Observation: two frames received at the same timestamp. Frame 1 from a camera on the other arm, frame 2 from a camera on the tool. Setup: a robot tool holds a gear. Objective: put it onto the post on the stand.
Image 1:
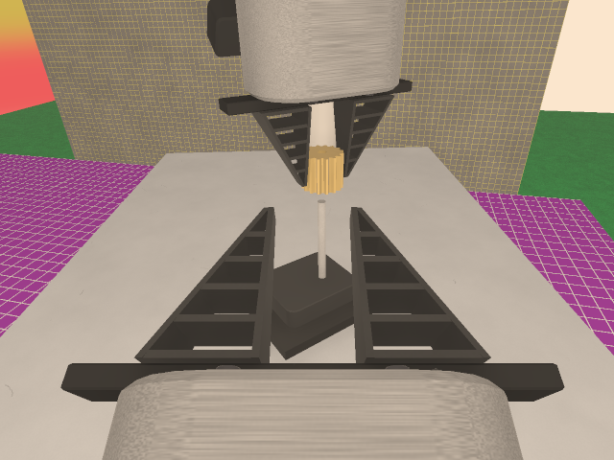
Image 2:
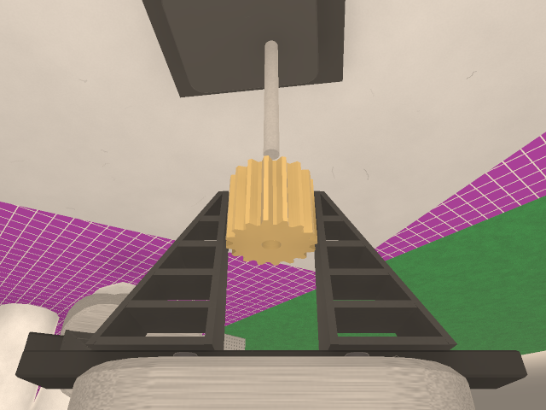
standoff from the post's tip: 11.5 mm
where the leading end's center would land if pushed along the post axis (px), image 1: (322, 202)
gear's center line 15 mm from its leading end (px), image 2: (271, 222)
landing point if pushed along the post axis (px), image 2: (271, 156)
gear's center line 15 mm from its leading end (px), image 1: (322, 163)
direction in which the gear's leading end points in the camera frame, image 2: [0.00, -0.83, 0.56]
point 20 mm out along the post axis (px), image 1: (321, 173)

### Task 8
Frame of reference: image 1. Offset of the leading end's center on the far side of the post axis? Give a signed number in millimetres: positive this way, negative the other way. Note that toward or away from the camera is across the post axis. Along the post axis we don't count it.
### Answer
-0.9
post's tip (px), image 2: (271, 154)
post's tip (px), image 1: (321, 201)
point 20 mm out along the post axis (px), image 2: (271, 203)
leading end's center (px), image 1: (322, 185)
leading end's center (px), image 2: (271, 183)

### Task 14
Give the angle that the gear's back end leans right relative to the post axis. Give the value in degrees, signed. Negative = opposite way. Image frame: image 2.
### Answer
0
